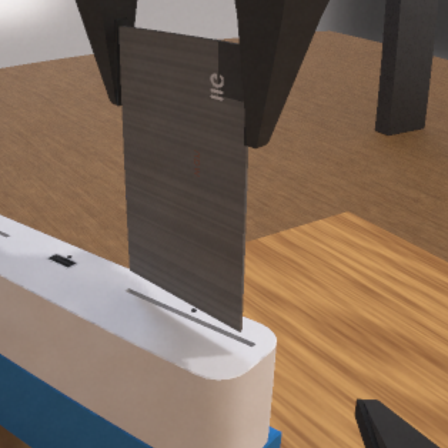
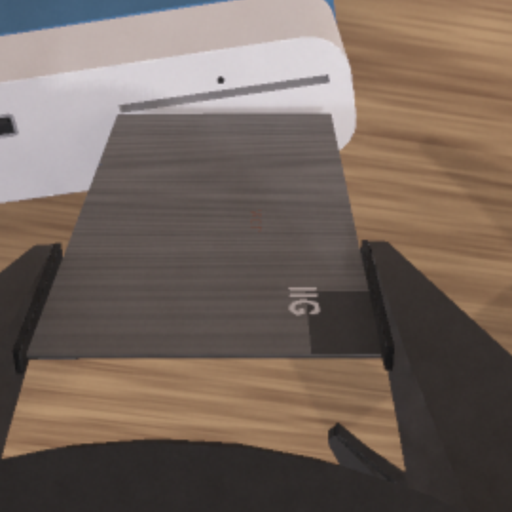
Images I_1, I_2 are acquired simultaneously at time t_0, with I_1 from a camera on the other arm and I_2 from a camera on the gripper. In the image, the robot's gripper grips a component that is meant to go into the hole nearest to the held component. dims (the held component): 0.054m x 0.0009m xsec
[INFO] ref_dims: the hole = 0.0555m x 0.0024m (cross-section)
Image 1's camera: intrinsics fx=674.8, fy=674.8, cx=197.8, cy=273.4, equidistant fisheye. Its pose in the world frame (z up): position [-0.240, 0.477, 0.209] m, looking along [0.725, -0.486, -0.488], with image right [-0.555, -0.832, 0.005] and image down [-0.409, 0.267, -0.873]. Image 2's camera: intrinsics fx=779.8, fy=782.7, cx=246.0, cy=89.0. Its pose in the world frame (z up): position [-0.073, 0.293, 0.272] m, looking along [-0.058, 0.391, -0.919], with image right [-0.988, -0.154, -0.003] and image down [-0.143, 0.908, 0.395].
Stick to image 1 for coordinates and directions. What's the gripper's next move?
Turn the component 8° counterclockwise, as seen from its tail end. Move the component 1.6 mm right and 1.8 mm away from the camera. Then push it straight in.
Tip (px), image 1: [181, 299]
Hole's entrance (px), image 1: [186, 315]
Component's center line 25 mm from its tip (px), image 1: [180, 230]
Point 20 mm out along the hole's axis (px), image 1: [186, 263]
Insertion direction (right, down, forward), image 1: [-0.01, 0.87, 0.49]
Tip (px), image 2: [224, 114]
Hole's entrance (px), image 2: [223, 94]
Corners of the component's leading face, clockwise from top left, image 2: [122, 113], [325, 112], [325, 115], [123, 117]
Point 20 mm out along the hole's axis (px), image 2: [220, 127]
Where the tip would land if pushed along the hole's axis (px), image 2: [224, 102]
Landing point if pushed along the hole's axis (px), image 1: [181, 318]
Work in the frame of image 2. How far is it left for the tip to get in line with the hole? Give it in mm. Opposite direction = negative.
+0.5
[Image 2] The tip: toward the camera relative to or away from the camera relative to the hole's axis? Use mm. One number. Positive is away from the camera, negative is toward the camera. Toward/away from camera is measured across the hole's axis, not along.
+2.3
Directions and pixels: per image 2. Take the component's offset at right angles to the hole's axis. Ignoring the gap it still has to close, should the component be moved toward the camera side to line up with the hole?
Yes
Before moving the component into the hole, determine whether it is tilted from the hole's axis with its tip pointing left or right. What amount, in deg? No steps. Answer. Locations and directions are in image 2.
0°
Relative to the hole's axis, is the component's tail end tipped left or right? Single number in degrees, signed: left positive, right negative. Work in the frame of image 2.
0
